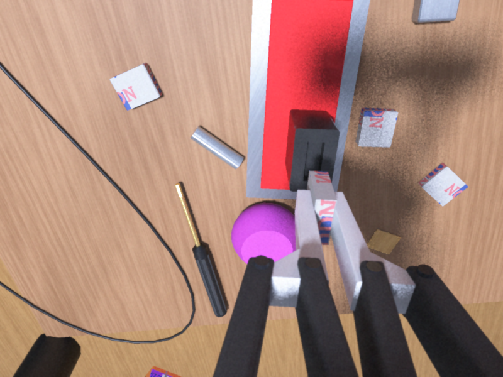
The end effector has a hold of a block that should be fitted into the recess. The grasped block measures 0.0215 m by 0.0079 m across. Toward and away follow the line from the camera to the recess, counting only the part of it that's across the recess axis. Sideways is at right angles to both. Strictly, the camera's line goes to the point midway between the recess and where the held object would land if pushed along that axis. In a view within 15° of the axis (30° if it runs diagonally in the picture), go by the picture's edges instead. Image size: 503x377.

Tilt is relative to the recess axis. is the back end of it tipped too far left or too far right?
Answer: left

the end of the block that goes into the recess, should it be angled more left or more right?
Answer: left

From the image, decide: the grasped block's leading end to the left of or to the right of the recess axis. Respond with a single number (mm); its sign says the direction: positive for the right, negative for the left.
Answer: -3.5

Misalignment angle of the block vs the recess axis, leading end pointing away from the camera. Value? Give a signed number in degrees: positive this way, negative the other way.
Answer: -1
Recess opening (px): [313, 162]
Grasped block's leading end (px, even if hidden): [315, 191]
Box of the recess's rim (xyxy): [303, 141, 324, 181]
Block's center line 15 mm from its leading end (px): [319, 210]
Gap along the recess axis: 29.6 mm
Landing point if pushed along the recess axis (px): [307, 164]
